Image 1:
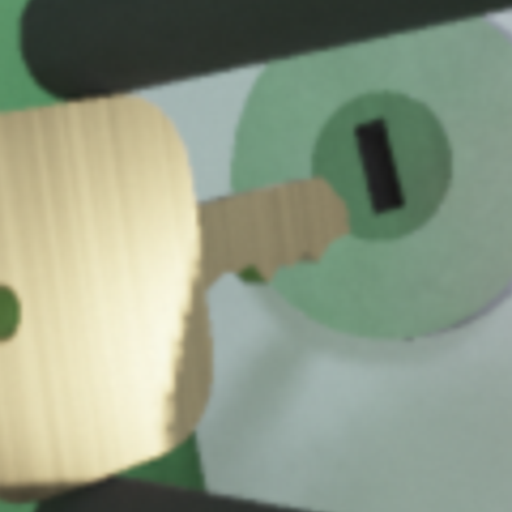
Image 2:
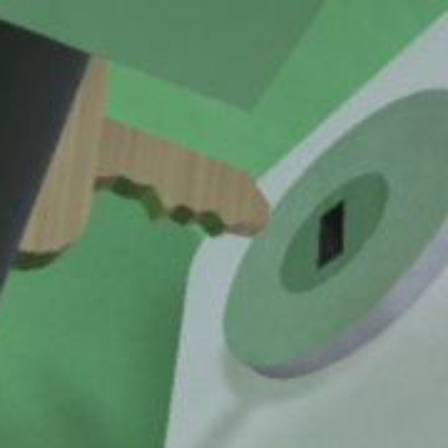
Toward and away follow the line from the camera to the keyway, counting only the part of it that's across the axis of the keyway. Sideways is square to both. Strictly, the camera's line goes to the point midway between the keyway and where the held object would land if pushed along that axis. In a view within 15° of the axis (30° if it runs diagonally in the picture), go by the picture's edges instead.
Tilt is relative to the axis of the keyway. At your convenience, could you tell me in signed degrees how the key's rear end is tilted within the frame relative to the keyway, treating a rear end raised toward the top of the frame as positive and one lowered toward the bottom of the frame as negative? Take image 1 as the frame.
-11°
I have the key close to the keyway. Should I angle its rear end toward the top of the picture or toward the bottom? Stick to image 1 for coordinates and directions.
Top
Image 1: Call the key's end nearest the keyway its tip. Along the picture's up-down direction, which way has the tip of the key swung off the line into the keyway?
Upward
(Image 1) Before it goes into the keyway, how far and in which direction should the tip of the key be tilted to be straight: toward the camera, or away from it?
5° away from the camera
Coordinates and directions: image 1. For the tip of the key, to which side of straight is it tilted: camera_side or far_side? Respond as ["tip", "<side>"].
["tip", "camera_side"]
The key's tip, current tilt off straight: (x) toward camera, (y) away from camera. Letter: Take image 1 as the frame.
x
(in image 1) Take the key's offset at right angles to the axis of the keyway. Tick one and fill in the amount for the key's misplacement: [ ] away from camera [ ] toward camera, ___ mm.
Toward camera, 1.6 mm
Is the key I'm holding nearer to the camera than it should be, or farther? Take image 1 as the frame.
It's nearer than it should be.
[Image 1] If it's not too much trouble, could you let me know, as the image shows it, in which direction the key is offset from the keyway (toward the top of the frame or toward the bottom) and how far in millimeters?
Toward the bottom of the frame, 5.0 mm
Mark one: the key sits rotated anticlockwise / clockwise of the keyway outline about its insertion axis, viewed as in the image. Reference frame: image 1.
clockwise
